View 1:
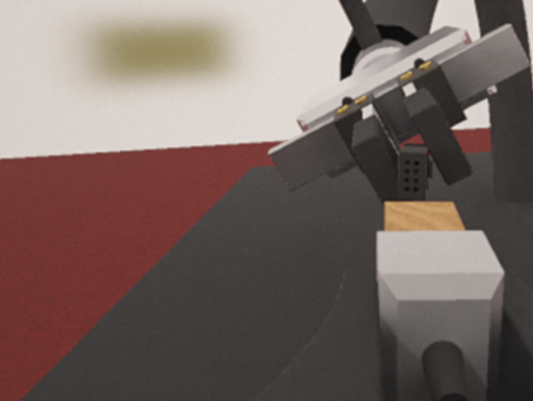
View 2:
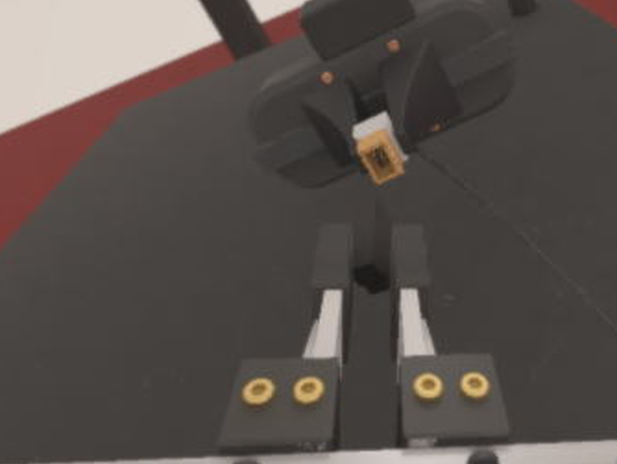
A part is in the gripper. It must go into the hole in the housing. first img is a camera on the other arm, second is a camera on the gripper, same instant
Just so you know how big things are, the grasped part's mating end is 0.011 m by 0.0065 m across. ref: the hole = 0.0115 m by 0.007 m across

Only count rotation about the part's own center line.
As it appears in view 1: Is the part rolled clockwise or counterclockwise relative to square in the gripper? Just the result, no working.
Clockwise
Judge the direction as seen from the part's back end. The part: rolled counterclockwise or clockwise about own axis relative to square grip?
Counterclockwise
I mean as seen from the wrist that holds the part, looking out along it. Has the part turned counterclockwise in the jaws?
Yes
